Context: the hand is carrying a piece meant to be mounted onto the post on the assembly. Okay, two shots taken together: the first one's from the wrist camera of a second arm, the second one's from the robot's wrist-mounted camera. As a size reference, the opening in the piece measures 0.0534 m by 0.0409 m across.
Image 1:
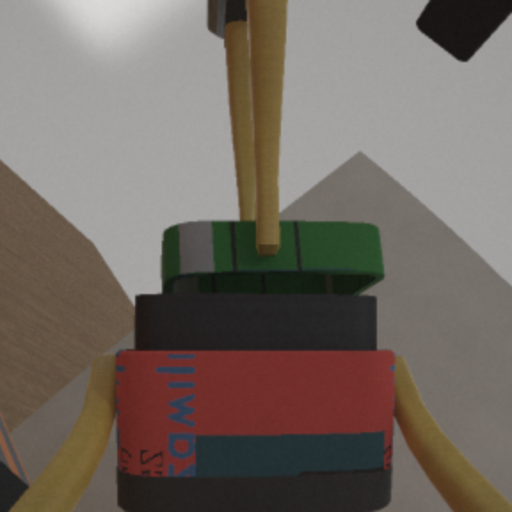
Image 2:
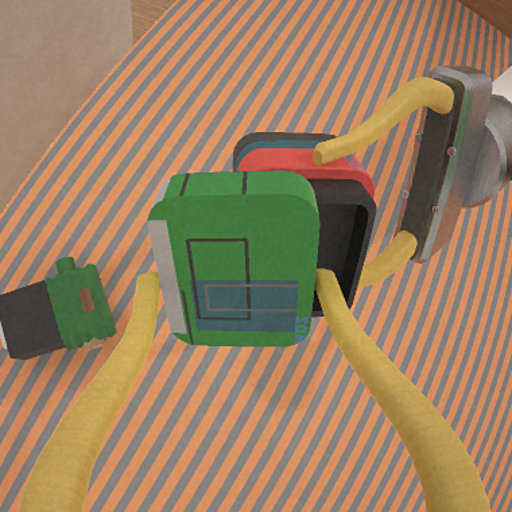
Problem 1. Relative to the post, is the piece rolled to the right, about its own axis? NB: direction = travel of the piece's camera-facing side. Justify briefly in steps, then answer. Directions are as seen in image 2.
Across its leading end, its midline runs from (167,254) to (311,254)
Matched to the post, that would run from (166,249) to (310,259)
So it's rolled about 5° to the left
Answer: No
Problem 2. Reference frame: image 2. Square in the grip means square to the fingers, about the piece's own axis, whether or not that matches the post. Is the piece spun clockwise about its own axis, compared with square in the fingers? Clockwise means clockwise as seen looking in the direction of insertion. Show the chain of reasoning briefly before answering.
Across its leading end, its midline runs from (167,254) to (311,254)
Square in the fingers, that would run from (166,249) to (310,259)
So it's rolled about 5° anticlockwise
Answer: No
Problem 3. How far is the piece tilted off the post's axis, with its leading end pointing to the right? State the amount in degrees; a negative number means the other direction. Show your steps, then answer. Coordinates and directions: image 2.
Leading end at (238,254)
10 mm back along its center line: (236,275)
If it were straight, that would be at (241,274)
The difference has a component of 4.8 px to the left
At about 3.36 px/mm, that's 4.8 / 3.36 = 1.4 mm
Its back end leans asin(1.4 / 10) = 8° that way, so its leading end points to the right
Answer: 8
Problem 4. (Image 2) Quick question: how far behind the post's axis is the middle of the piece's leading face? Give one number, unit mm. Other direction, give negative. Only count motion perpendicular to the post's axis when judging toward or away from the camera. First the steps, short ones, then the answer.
Image 2: leading end at (238,254), post at (311,262)
Image 1: leading end at (267,292), post at (251,300)
Let g be the gap along the axis, d the offset away from image 2's camera, and s the offset to the right in image 2
s ≈ -22.3 mm
In image 2 it looks -10.2 mm out along the axis: 0.64 g + 0.76 d + 0.09 s = -10.2
In image 1 it looks 2.2 mm out along the axis: 1.0 g + 0.03 d + 0.07 s = 2.2
Solving: g = 4.2 mm, d = -14.3 mm
Answer: -14.3
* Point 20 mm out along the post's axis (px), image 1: (250,217)
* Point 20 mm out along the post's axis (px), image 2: (325,302)
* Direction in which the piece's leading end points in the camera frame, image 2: [0.14, -0.64, 0.75]
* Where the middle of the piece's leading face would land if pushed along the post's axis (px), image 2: (237,247)
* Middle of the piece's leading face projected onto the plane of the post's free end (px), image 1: (267,307)
